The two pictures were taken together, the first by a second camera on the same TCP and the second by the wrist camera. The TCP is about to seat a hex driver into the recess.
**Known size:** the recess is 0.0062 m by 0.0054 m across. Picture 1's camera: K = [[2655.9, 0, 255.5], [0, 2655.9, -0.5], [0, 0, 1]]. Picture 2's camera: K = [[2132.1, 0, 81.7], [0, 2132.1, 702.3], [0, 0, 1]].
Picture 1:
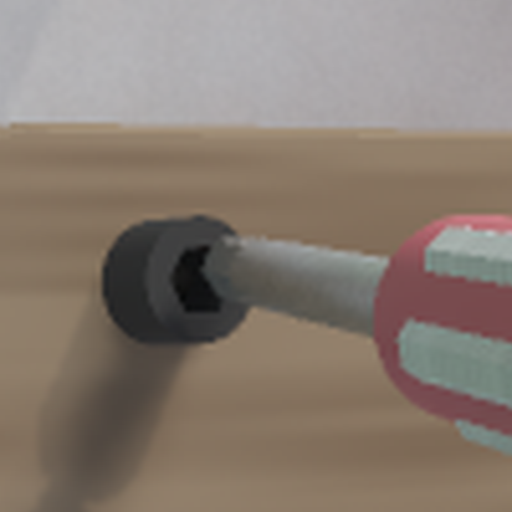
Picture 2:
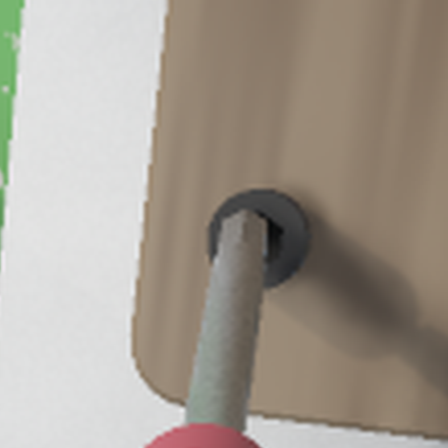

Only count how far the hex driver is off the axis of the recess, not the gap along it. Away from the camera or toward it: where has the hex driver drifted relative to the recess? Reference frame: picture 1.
Away from it

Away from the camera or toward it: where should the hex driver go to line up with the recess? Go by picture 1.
Toward it

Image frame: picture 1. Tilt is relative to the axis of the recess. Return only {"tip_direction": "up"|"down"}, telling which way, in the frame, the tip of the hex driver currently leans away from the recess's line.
{"tip_direction": "up"}

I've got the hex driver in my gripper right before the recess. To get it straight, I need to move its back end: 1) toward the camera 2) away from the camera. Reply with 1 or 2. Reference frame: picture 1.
2

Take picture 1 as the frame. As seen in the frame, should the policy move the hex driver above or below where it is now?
Below
